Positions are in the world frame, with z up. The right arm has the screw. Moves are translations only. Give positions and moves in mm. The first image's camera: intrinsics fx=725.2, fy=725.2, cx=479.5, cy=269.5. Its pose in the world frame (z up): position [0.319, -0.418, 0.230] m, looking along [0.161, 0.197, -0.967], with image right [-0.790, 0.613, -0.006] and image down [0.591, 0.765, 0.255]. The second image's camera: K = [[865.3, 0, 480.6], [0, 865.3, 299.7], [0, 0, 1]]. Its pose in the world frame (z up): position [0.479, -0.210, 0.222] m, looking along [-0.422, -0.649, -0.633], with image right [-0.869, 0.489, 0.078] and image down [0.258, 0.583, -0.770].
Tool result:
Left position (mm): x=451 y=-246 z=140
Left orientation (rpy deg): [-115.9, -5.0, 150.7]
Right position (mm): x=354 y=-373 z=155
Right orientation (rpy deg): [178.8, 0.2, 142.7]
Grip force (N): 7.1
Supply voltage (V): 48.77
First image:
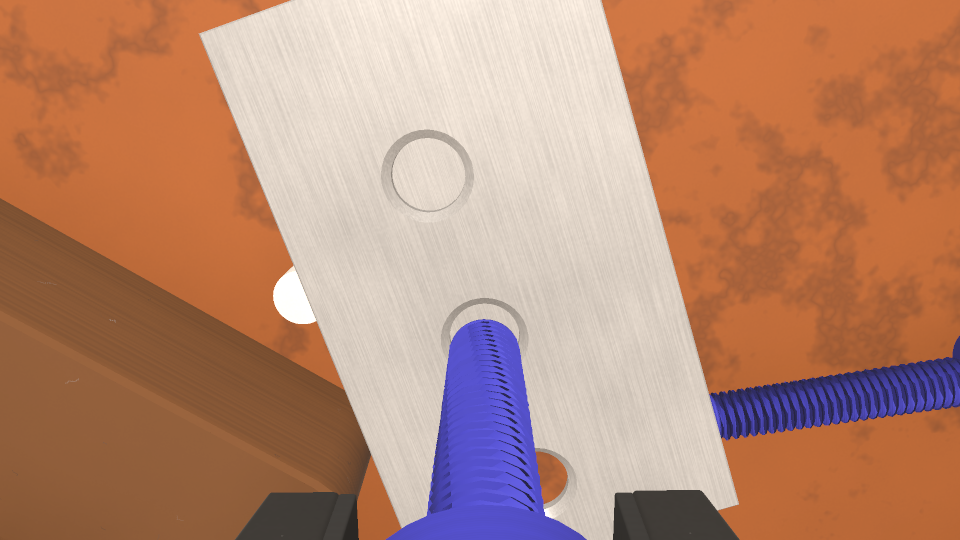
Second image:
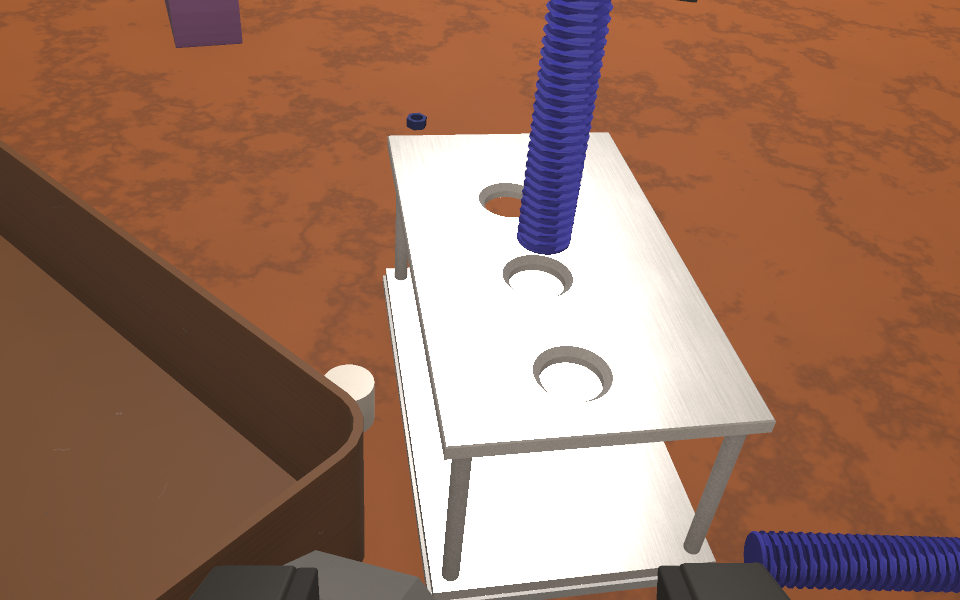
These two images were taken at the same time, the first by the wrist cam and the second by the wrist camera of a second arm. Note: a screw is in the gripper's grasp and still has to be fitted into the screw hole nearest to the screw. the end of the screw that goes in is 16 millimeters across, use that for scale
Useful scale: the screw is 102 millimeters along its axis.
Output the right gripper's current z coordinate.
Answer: 155 mm
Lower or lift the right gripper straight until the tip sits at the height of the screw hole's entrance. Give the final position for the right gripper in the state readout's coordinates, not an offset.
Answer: x=354 y=-373 z=143
